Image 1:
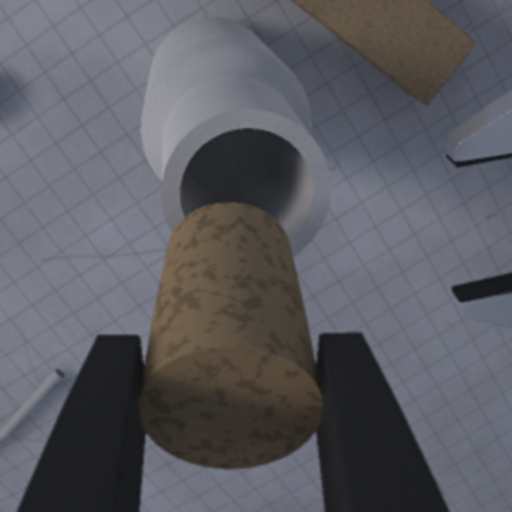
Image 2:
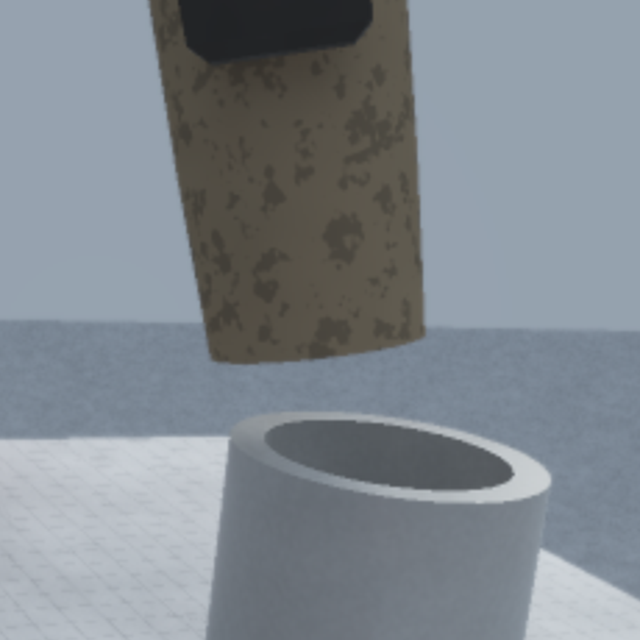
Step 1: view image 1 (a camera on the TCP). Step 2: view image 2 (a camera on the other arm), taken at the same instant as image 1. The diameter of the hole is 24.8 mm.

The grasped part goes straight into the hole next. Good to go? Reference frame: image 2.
No. Swing the grasped part's rear end 14° right and 3° closer to the camera, pivoting on its tip. Shift the grasped part 8 mm right and 4 mm closer to the camera. Then slide it straight in.
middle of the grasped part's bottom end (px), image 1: (228, 254)
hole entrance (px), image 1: (247, 193)
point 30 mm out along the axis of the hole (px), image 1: (266, 256)
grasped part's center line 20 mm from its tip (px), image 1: (229, 330)
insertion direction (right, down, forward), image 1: [-0.10, -0.31, 0.94]
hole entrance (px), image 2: (387, 452)
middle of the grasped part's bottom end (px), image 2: (316, 346)
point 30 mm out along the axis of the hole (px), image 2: (430, 152)
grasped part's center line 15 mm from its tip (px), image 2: (299, 200)
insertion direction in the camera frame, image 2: [-0.10, 0.97, 0.20]
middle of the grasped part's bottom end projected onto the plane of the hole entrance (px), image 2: (305, 431)
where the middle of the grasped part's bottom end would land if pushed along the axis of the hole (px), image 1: (225, 236)
